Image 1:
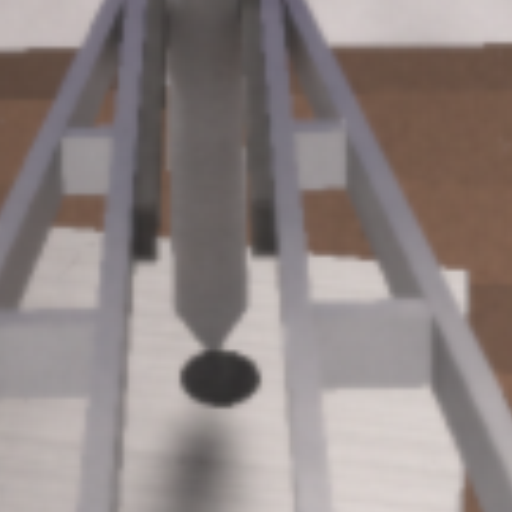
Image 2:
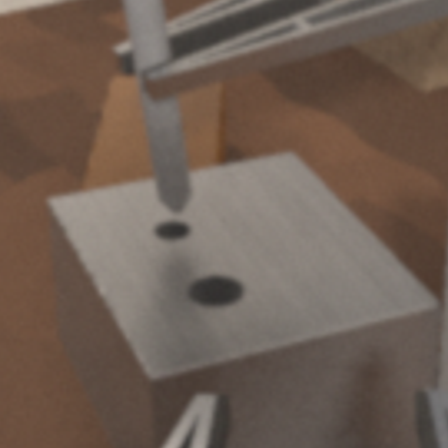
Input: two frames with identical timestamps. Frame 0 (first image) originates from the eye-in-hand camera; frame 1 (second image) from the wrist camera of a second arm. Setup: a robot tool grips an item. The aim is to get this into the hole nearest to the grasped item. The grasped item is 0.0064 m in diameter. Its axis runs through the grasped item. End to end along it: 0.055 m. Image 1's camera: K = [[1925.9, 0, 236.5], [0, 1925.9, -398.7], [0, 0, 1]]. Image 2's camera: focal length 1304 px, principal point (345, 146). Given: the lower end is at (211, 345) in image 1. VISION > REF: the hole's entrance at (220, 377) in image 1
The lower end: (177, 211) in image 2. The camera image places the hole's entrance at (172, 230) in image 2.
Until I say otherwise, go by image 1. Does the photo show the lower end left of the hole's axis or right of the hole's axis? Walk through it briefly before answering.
Lower end at (211, 345), hole at (220, 377)
Gap along the axis ≈ 4.2 mm
Pushed straight in, it lands at (210, 384)
Its miss has a component of 9.2 px left
Scale that way ≈ 11.51 px/mm
Offset = 9.2 / 11.51 = 0.8 mm
=> Left
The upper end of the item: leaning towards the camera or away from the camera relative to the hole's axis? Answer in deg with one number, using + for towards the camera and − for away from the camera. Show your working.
Lower end at (211, 345)
20 mm back along its center line: (206, 129)
If it were straight, that would be at (217, 147)
The difference has a component of 20.2 px away from the camera
At about 7.17 px/mm, that's 20.2 / 7.17 = 2.8 mm
Its upper end leans asin(2.8 / 20) = 8° that way, so its lower end points towards the camera
=> -8
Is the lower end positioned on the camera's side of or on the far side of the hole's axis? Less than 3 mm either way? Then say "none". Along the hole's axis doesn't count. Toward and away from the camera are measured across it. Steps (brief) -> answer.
Image 1: lower end at (211, 345), hole at (220, 377)
Image 2: lower end at (177, 211), hole at (172, 230)
Let g be the gap along the axis, d the offset away from image 1's camera, and s the offset to the right in image 1
s ≈ -0.8 mm
In image 1 it looks 2.6 mm out along the axis: 0.75 g + 0.66 d = 2.6
In image 2 it looks 3.5 mm out along the axis: 0.86 g - 0.22 d + 0.46 s = 3.5
Solving: g = 4.3 mm, d = -0.9 mm
=> none
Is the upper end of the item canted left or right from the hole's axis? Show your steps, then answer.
Lower end at (211, 345)
20 mm back along its center line: (206, 129)
If it were straight, that would be at (217, 147)
The difference has a component of 11.5 px left
At about 12.03 px/mm, that's 11.5 / 12.03 = 1.0 mm
Its upper end leans asin(1.0 / 20) = 3° that way, so its lower end points right
=> Left
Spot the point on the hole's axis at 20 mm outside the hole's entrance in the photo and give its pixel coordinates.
(226, 184)
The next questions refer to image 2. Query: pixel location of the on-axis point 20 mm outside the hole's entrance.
(169, 134)
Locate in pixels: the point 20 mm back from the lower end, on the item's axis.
(162, 120)
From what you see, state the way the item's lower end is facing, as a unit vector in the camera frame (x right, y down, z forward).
[0.06, 0.83, 0.55]
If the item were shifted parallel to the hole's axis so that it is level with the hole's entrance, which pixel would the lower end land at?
(178, 231)
